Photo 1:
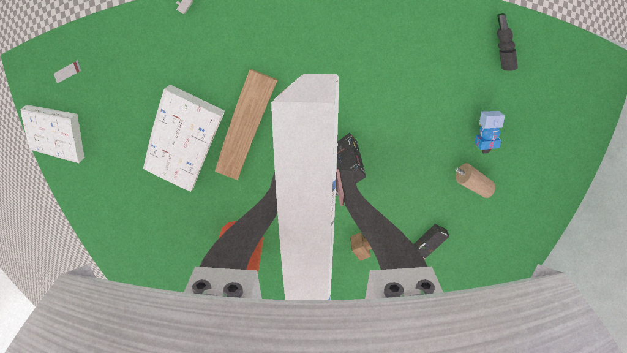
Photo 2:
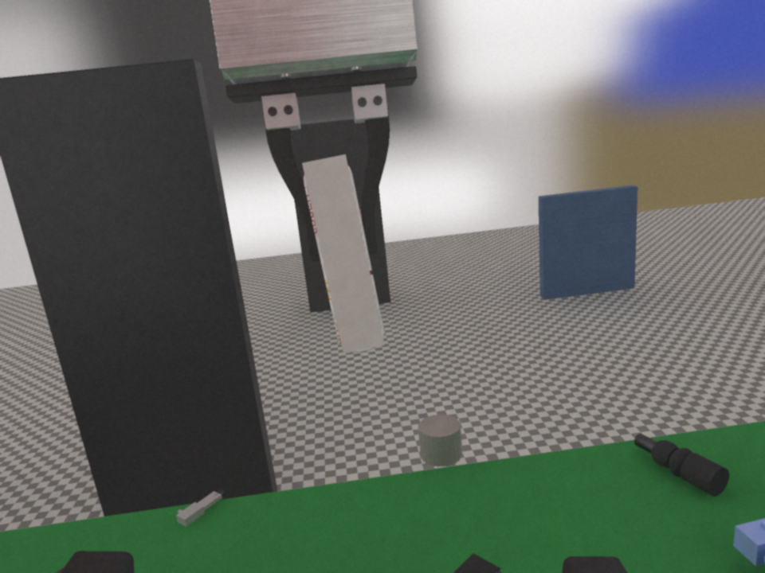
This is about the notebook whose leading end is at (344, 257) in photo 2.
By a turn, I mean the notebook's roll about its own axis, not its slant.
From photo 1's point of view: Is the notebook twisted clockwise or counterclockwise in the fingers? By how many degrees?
clockwise, 5°

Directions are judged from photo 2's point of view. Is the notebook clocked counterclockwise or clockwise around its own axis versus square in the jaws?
counterclockwise

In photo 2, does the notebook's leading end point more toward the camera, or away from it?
toward
